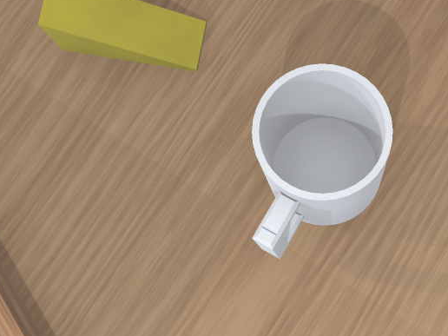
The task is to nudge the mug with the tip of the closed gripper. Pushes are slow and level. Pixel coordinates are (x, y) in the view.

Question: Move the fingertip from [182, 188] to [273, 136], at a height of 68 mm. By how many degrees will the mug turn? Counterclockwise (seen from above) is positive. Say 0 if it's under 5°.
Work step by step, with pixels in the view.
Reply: In the view, it goes mostly right.
The center of mass is at [318, 164]. Projected to the push's height, it's at [316, 148].
The push's line passes above the center of mass.
Pushing right, above the center of mass, turns it clockwise.
Answer: -11
